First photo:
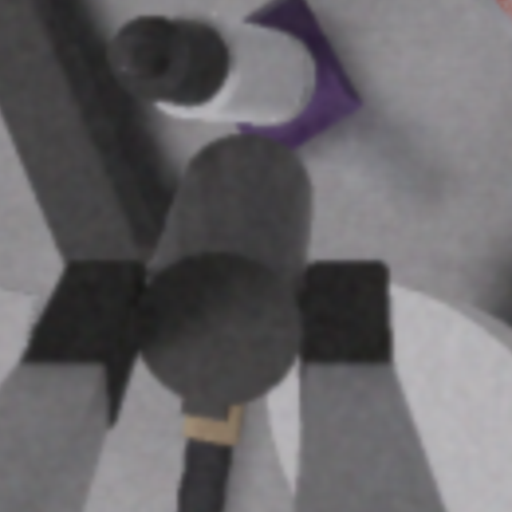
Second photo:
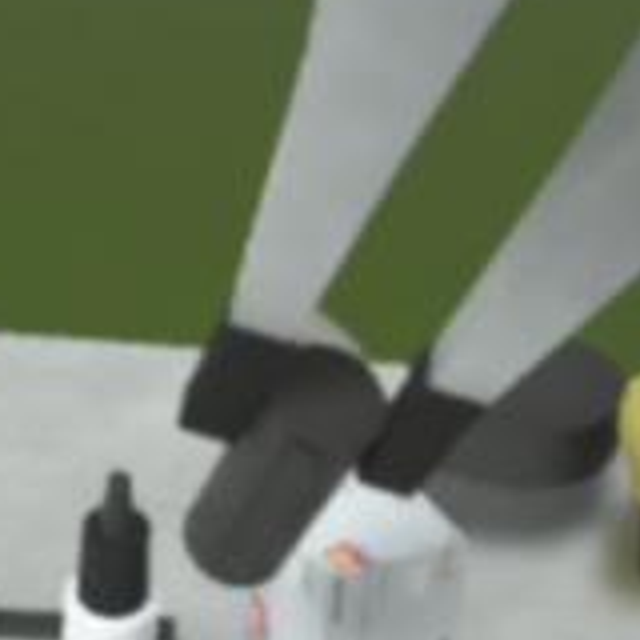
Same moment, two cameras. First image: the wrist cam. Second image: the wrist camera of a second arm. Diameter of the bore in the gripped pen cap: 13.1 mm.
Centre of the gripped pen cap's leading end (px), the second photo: x=234, y=539
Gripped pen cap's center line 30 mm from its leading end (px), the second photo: x=303, y=433
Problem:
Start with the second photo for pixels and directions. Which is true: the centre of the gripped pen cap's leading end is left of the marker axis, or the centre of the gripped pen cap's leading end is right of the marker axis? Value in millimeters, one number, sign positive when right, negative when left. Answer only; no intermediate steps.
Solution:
18.0
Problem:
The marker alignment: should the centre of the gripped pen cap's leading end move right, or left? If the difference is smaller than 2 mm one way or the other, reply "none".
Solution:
Left
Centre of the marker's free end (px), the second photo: x=119, y=477
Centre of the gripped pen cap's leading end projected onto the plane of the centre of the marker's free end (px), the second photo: x=230, y=569
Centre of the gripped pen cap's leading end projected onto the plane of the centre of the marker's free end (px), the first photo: x=261, y=195
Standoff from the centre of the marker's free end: 6.0 mm
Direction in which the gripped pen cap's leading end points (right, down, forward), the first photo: [0.00, -0.37, 0.93]
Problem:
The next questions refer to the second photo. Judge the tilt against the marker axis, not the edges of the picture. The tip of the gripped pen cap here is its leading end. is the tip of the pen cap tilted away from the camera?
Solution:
yes
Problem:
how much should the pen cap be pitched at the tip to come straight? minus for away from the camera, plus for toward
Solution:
+18°
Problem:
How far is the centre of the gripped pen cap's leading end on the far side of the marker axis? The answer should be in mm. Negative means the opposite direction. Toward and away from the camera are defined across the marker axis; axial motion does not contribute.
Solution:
-18.1
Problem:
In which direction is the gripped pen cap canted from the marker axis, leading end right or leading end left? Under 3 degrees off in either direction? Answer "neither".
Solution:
Left
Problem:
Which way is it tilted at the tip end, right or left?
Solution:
left
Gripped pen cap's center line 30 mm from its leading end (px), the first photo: x=226, y=293
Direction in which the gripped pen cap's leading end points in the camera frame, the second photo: [-0.28, 0.47, 0.84]
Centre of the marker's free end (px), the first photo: x=119, y=52
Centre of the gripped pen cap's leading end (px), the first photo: x=246, y=196
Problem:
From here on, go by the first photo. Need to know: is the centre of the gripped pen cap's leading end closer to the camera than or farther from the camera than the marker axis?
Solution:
Closer
